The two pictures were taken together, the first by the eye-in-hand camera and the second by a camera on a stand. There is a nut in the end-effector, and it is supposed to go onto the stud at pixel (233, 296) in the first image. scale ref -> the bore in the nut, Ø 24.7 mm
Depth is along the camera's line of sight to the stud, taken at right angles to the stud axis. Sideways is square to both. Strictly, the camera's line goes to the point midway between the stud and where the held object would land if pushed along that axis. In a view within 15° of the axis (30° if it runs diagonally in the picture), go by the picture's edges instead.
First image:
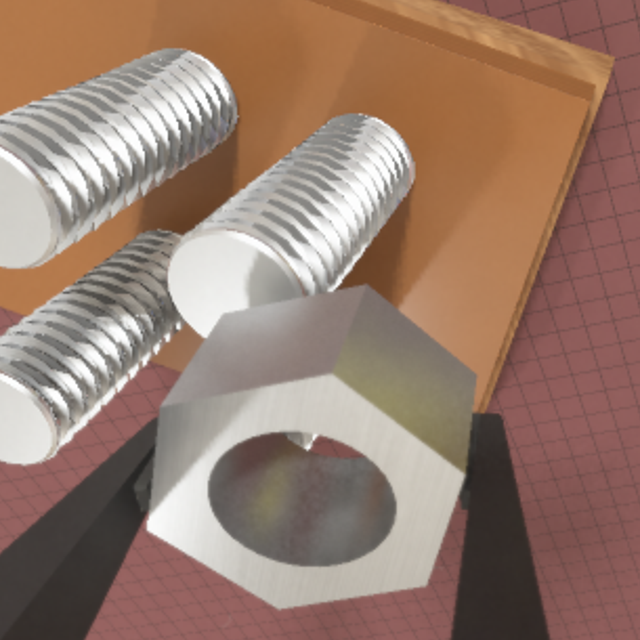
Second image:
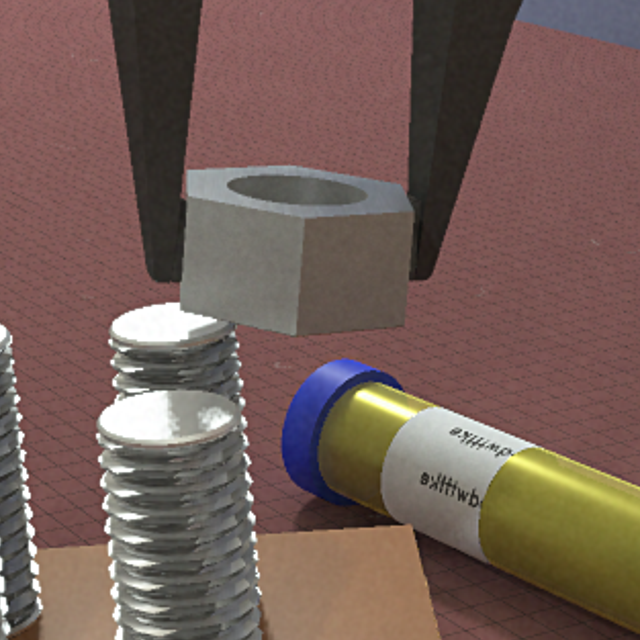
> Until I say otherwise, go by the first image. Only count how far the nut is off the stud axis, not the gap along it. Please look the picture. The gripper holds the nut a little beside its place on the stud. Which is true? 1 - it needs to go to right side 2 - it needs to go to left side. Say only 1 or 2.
2
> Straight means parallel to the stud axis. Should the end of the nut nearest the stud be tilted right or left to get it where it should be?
right
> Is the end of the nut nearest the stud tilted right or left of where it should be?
left
